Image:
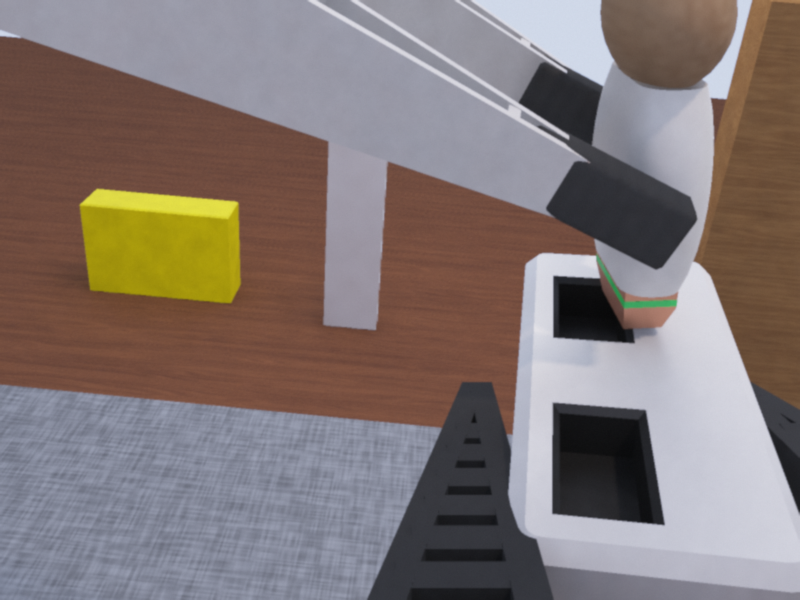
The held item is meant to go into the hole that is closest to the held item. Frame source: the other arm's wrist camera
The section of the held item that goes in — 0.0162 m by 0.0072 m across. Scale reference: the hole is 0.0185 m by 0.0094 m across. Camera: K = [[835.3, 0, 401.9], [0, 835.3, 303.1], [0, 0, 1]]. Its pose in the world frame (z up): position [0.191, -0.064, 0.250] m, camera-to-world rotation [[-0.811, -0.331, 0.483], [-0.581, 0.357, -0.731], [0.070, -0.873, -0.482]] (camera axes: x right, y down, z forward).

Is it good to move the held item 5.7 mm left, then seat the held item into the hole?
No. Twist the held item 11° clockwise, as seen from its back end. Then make that move, and push it straight in.

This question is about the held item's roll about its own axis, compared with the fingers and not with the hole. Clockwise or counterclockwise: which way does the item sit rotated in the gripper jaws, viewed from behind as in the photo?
Counterclockwise

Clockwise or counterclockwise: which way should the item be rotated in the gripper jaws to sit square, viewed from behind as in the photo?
Clockwise

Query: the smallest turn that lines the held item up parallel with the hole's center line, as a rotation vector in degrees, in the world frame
[0, -1, 0]

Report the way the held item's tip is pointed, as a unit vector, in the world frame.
[-0.09, -0.04, -1.00]

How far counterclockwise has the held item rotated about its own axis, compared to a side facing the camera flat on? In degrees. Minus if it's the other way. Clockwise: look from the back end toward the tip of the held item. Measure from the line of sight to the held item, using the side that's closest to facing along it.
18

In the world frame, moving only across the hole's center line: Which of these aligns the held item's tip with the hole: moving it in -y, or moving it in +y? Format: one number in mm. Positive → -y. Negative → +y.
-1.4

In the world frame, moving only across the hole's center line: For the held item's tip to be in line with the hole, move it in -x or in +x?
+x

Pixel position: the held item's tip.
(630, 308)

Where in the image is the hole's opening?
(591, 306)

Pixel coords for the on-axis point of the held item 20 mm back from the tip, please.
(645, 178)

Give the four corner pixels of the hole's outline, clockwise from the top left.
(558, 278), (619, 281), (628, 339), (559, 335)

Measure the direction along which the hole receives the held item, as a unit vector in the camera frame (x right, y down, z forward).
[0.01, 0.89, 0.47]

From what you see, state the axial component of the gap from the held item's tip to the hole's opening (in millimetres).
0.8

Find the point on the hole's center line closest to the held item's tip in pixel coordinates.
(591, 301)

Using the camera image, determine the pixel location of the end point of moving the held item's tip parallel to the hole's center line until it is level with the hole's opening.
(630, 313)

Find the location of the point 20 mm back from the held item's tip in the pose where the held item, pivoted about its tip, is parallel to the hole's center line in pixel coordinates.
(648, 178)
